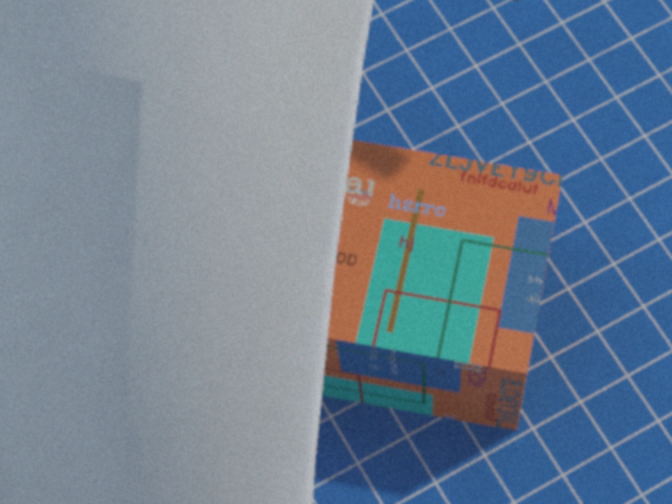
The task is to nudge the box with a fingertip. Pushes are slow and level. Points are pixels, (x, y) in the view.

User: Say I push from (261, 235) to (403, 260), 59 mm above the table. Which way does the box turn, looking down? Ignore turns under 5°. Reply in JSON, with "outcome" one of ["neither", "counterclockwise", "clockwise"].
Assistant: {"outcome": "neither"}
